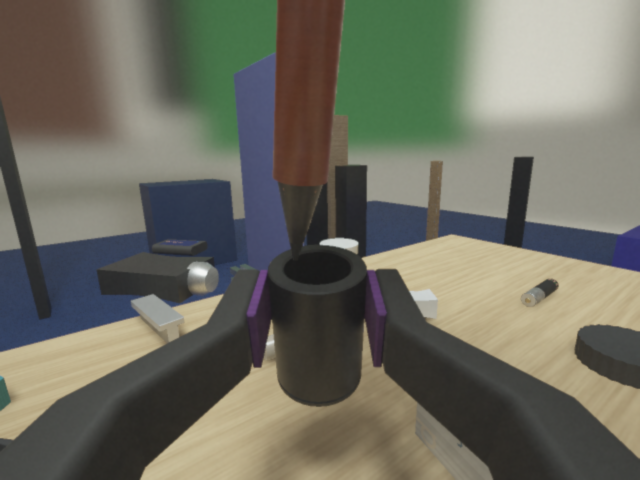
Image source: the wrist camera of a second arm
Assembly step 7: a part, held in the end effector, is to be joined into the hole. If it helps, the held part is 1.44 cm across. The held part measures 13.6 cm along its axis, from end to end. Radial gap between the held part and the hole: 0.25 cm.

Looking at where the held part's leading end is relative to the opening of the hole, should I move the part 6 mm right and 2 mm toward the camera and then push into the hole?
Not yet. Swing the part's tail end 5.5° left, pivoting on its leading end. Then make that move, and slide it straight in.
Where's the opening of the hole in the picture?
x=317, y=265
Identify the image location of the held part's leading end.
x=295, y=259
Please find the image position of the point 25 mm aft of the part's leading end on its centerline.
x=300, y=174
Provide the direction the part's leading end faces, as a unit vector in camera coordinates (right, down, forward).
[-0.08, 0.90, 0.42]
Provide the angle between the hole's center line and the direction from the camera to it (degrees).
60.8
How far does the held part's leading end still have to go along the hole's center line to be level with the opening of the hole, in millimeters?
1 mm
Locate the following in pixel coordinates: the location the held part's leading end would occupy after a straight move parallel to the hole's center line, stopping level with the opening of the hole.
x=295, y=262
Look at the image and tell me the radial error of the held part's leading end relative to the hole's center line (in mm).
7
